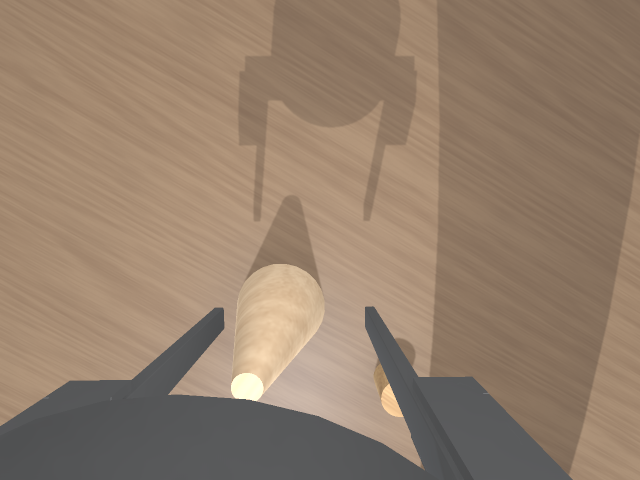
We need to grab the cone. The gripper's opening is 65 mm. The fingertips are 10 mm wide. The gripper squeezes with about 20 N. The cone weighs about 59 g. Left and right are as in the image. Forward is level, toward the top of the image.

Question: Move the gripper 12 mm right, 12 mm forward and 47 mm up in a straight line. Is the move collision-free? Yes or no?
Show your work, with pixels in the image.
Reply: Path of the gripper's tip: [294, 317] to [322, 347]
Height above the table: 56 mm to 103 mm
Nothing is in the way.
Answer: Yes
